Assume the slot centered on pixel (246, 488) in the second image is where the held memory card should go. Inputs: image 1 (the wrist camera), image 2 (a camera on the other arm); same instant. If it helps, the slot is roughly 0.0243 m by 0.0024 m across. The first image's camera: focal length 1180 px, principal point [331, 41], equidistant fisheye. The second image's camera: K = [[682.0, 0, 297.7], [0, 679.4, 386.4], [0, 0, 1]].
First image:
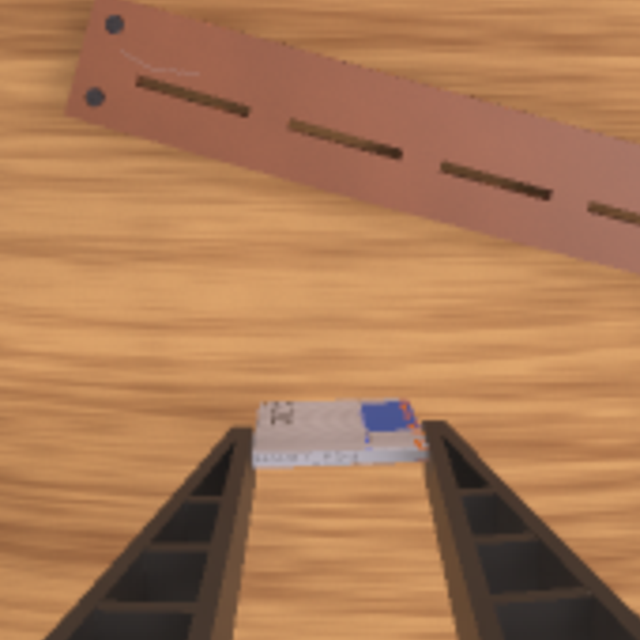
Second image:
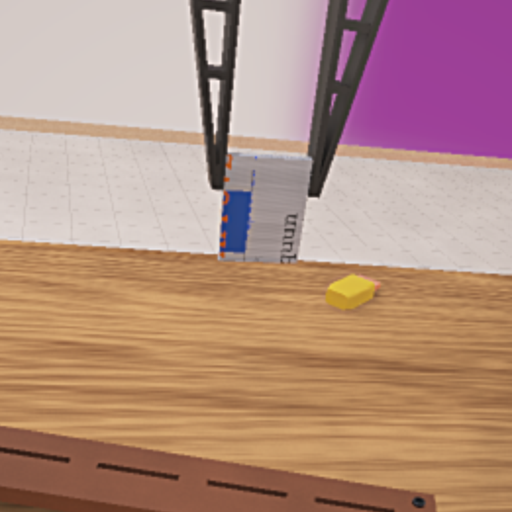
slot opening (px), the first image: [345, 139]
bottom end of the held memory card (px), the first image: [333, 406]
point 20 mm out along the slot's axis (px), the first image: [346, 149]
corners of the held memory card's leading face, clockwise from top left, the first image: [259, 402], [407, 397], [407, 409], [260, 414]
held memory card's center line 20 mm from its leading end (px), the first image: [337, 436]
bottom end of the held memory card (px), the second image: [257, 260]
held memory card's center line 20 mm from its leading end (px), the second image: [264, 197]
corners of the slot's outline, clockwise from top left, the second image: [207, 479], [287, 492], [286, 497], [205, 484]
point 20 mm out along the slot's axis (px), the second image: [254, 434]
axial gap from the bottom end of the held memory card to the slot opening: 56.9 mm
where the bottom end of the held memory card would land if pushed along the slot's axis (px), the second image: [239, 415]
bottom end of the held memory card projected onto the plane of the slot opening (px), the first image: [332, 321]

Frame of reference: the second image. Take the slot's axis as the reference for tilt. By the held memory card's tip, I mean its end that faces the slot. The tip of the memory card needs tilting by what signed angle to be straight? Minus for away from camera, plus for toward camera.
+6°

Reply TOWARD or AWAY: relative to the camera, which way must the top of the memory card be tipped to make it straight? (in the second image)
AWAY

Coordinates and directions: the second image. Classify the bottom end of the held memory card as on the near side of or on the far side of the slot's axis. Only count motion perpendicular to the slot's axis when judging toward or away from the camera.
far side

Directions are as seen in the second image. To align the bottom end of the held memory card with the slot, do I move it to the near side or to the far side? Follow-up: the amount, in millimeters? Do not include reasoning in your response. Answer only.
37.9 mm to the near side

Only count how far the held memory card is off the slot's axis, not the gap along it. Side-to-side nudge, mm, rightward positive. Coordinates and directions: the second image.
5.4 mm

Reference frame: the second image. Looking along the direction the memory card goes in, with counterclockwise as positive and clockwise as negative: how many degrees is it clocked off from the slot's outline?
17°

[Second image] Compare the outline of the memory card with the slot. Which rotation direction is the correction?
Clockwise
